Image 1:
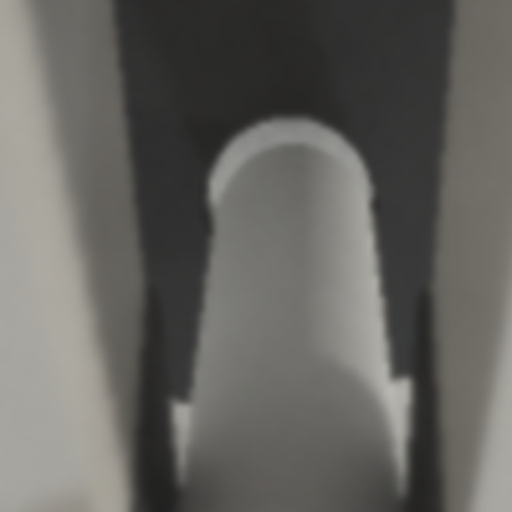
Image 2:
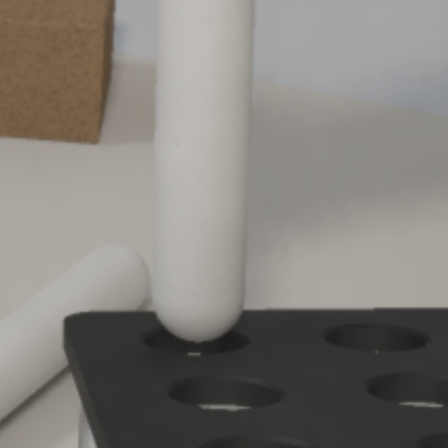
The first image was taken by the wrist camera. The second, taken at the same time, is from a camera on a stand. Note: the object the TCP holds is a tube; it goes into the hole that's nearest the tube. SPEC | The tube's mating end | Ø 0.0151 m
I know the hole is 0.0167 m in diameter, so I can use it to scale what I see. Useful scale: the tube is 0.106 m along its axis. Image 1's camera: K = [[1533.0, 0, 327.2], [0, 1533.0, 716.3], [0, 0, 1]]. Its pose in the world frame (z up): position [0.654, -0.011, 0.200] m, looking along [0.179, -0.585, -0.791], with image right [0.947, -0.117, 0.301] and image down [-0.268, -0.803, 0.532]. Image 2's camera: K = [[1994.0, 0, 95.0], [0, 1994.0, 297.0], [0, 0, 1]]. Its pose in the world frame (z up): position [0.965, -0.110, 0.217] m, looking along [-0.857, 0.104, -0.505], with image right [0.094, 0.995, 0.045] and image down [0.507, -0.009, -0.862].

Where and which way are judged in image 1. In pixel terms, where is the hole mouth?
(290, 206)
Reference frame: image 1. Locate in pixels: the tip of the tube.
(293, 201)
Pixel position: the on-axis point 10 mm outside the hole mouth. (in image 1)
(289, 238)
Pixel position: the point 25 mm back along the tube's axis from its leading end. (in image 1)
(293, 291)
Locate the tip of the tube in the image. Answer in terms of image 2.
(197, 339)
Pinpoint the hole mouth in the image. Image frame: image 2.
(194, 339)
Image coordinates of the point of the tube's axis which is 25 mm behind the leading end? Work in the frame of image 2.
(201, 187)
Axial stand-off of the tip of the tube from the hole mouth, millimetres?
0.2 mm
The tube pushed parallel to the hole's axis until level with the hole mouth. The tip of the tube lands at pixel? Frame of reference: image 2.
(197, 339)
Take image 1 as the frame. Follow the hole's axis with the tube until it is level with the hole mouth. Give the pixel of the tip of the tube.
(293, 201)
